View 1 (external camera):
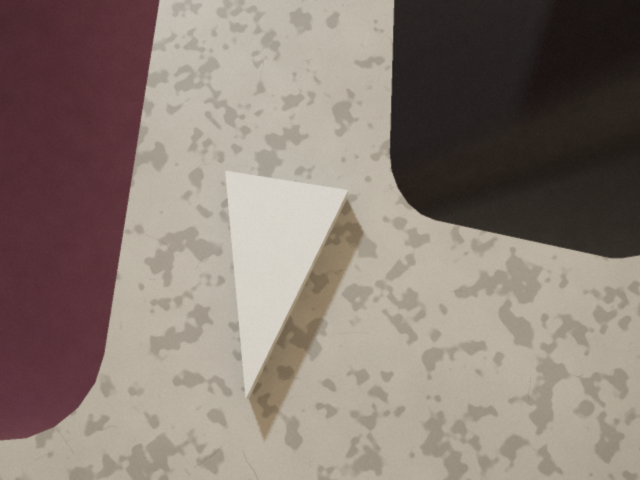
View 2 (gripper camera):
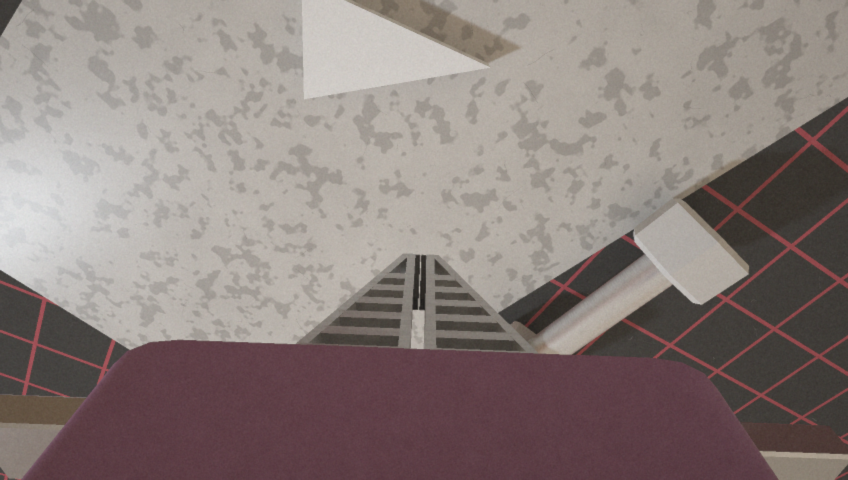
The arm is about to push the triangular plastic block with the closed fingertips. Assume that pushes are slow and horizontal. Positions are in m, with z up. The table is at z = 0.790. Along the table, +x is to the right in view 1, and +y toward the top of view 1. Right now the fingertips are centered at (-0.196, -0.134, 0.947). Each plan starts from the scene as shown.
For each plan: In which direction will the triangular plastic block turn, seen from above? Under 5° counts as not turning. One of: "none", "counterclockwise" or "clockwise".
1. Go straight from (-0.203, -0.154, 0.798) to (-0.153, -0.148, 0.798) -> counterclockwise
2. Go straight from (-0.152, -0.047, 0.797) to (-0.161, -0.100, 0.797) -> none
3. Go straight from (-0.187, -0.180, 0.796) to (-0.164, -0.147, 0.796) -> counterclockwise
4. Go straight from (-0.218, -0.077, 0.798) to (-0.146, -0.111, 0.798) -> clockwise
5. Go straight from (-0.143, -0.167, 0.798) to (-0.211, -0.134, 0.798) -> clockwise
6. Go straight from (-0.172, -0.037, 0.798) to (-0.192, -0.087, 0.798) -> counterclockwise
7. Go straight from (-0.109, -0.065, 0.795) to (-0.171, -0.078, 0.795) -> counterclockwise
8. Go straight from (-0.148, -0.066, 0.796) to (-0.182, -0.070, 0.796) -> counterclockwise
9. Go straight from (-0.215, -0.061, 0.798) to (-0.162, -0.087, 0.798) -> clockwise
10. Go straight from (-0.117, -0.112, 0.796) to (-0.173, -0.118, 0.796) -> clockwise
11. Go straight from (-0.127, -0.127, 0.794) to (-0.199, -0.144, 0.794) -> clockwise
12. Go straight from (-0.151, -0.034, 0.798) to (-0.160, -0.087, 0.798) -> none
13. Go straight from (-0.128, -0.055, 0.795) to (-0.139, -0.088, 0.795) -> clockwise
